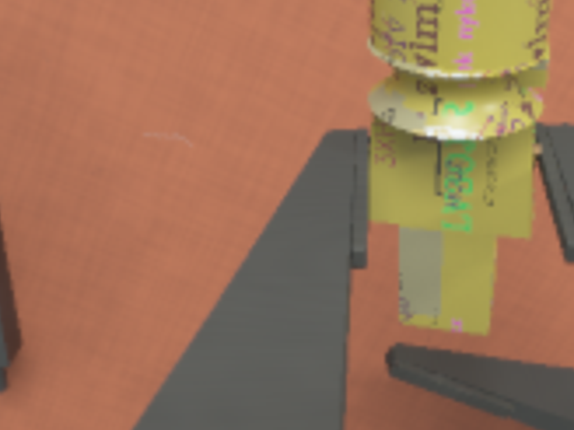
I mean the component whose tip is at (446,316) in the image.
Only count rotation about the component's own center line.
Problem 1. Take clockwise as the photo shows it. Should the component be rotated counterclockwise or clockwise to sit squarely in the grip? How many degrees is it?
11.6° counterclockwise
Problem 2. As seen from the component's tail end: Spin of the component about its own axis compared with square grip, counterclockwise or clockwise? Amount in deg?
11.6° clockwise
